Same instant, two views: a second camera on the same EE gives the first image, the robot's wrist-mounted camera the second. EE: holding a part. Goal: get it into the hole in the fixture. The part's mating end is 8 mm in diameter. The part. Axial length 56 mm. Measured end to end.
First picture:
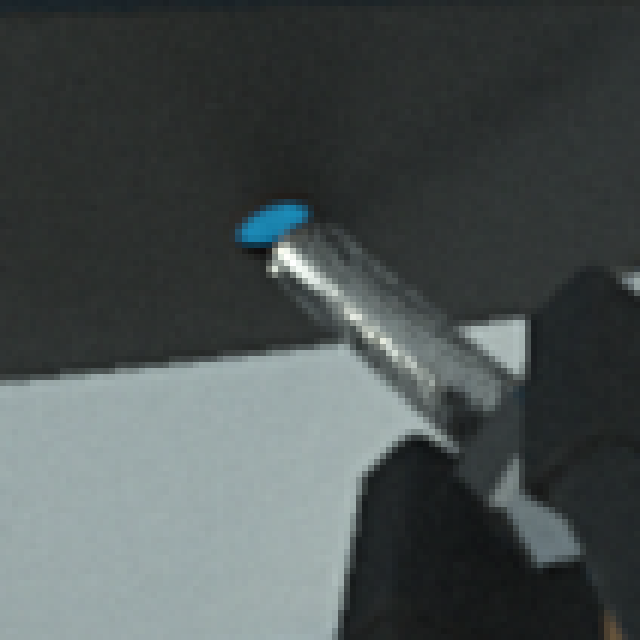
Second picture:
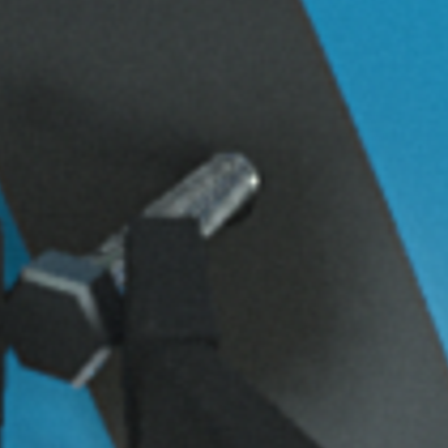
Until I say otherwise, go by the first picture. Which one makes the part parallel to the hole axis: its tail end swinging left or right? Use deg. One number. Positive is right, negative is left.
-12
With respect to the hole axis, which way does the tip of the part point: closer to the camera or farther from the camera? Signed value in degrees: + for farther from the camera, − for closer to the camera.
30
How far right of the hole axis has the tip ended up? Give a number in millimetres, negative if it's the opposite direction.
2.1
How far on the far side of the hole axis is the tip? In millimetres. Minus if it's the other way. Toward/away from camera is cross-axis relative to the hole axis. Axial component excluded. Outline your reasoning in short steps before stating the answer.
Tip at [306, 255], hole at [276, 232]
Gap along the axis ≈ 2.1 mm
Pushed straight in, it lands at [300, 240]
Its miss has a component of 15.6 px farther from the camera
Scale that way ≈ 5.54 px/mm
Offset = 15.6 / 5.54 = 2.8 mm
So: 2.8
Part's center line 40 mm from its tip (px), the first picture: [481, 407]
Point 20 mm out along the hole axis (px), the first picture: [338, 390]
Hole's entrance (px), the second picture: [227, 199]
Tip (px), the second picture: [232, 177]
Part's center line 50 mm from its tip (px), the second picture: [74, 310]
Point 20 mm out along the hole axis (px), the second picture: [252, 211]
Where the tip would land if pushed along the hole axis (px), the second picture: [229, 176]
